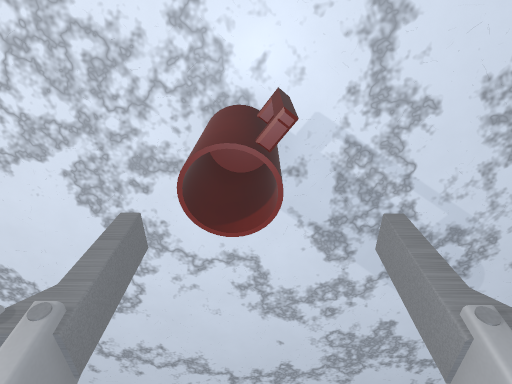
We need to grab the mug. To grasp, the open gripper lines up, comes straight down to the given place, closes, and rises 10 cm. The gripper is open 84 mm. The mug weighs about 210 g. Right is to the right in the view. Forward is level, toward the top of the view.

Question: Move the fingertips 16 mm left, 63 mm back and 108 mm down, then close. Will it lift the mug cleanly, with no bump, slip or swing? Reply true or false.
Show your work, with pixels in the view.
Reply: Open fingertips: (185, 214) and (293, 215)
Their height above the table: 77 mm
Way in: clear.
The fingers overlap it by 27 mm from their tips.
They meet a corner or a slope.
That's too steep for friction to hold.
Answer: false
